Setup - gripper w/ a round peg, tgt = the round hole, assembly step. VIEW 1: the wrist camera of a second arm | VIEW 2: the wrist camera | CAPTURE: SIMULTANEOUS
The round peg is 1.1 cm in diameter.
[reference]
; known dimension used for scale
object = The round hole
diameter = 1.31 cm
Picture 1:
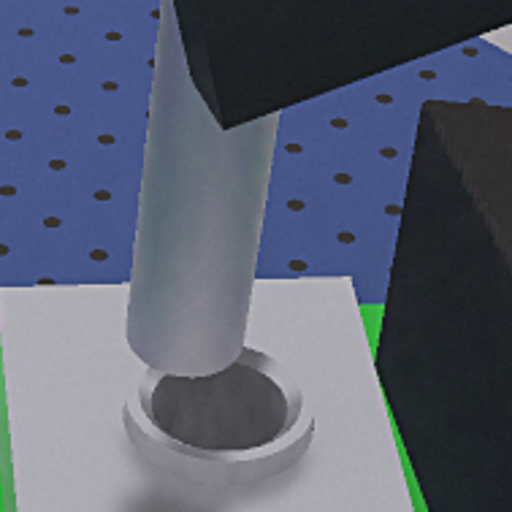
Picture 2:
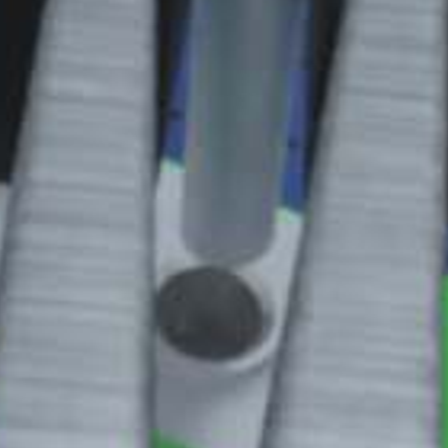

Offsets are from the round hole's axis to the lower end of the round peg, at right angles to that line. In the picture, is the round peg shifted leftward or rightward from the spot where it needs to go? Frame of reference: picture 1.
It's shifted leftward.

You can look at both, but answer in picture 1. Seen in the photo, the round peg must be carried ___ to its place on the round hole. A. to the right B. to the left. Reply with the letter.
A

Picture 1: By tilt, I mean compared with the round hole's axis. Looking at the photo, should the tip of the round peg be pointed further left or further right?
It should be pointed further right.

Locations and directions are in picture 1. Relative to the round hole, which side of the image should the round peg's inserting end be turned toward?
Right

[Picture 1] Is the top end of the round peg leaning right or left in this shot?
Right.

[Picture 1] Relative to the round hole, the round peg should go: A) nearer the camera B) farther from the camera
B

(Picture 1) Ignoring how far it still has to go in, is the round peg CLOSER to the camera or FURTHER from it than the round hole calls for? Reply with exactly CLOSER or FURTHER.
CLOSER

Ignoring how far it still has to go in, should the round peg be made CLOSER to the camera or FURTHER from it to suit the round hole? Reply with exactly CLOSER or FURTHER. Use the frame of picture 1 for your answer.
FURTHER

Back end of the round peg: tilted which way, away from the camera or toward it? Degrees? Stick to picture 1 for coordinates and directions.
Toward the camera, 6°

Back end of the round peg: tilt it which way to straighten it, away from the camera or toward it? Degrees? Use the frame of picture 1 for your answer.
Away from the camera, 6°

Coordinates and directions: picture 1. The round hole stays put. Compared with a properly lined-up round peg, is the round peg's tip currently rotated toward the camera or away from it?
The tip is rotated 6° away from the camera.
